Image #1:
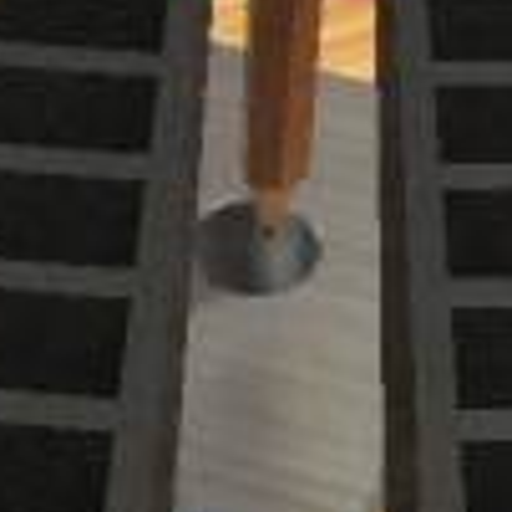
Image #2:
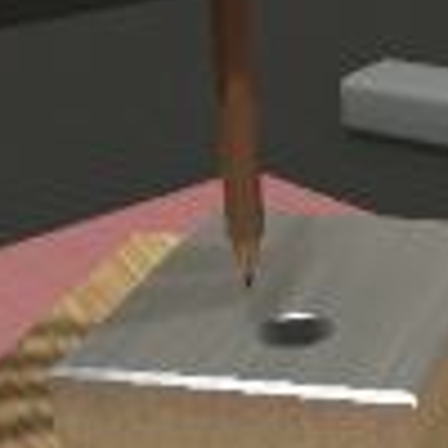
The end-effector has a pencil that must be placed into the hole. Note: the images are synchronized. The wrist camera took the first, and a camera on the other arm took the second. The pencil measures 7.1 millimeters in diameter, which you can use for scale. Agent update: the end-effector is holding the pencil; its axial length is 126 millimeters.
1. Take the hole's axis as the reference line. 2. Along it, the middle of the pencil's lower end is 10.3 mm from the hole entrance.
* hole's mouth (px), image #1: (253,243)
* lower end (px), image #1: (268,238)
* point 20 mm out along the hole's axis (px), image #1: (258,121)
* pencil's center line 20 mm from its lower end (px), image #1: (278,101)
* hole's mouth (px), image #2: (294,330)
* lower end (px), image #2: (249,287)
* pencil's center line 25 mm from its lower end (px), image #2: (240,161)
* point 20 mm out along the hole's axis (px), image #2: (285,233)
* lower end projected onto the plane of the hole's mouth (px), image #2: (254,336)
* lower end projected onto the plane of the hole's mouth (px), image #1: (265,297)

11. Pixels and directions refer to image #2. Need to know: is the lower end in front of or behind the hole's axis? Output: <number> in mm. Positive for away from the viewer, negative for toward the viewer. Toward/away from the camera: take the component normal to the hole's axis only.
-1.1

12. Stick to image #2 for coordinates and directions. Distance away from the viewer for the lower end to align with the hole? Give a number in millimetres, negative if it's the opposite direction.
+1.1

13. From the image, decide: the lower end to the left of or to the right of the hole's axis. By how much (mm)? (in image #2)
7.7 mm left

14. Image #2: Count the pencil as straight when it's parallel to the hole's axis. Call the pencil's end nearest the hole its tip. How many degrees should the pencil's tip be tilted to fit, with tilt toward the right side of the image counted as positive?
2°
